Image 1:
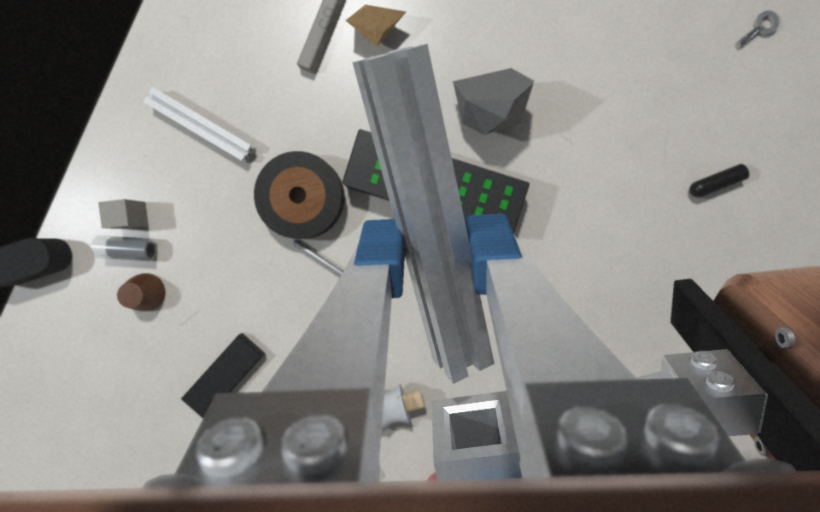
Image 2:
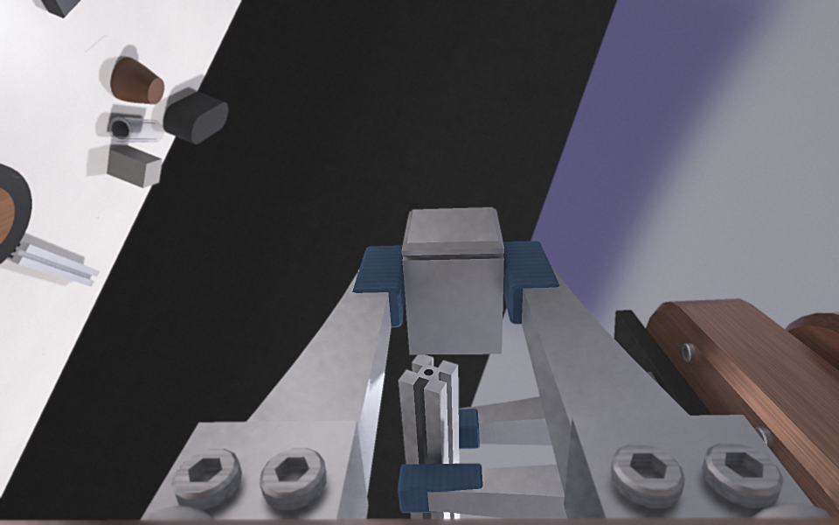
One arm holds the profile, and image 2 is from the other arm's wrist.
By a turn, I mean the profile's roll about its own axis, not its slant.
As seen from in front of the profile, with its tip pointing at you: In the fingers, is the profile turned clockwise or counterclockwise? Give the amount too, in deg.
24° clockwise
